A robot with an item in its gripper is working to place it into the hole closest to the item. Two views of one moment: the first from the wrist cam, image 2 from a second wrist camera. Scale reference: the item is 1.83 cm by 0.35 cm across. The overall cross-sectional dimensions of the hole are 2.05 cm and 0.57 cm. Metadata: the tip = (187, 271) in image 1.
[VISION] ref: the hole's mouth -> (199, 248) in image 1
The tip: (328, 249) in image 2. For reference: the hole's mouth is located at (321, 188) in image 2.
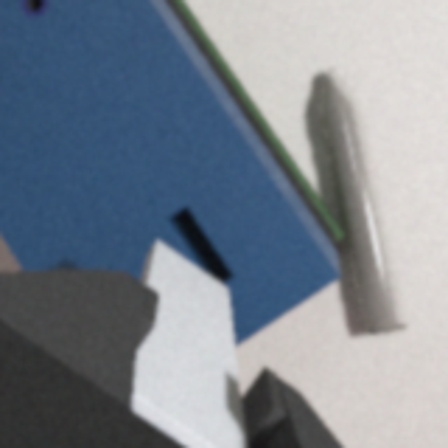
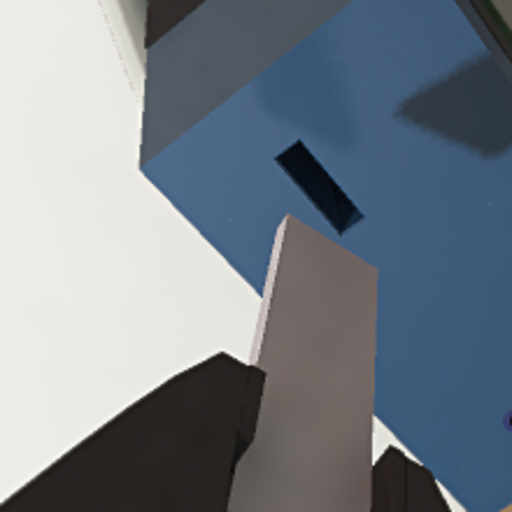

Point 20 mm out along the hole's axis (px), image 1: (188, 256)
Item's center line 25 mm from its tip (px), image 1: (186, 301)
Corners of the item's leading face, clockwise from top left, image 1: (157, 239), (227, 288), (218, 301), (147, 253)
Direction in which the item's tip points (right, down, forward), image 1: [0.02, -0.13, 0.99]
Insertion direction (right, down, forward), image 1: [0.15, -0.02, 0.99]
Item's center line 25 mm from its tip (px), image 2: (320, 311)
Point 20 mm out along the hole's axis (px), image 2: (331, 238)
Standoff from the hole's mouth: 28.0 mm
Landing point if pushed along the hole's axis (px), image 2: (315, 178)
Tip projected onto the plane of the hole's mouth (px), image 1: (204, 257)
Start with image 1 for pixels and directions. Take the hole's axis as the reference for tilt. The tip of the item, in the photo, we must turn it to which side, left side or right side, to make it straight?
right
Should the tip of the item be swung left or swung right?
It should be swung right.
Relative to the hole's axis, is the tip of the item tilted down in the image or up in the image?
Up
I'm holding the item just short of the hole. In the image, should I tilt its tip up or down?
Down
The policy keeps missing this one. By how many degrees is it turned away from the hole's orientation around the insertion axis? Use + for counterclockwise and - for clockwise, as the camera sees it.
20°
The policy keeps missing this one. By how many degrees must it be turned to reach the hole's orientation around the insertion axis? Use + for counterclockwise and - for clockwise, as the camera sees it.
-20°
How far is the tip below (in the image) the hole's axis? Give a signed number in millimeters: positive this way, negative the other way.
2.2
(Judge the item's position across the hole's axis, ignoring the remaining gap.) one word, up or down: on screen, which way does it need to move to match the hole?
up
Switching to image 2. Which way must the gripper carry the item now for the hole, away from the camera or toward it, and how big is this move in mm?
Away from the camera, 2.3 mm.
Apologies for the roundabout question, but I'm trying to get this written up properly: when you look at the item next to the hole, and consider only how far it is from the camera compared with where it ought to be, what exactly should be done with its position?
Move it farther from the camera
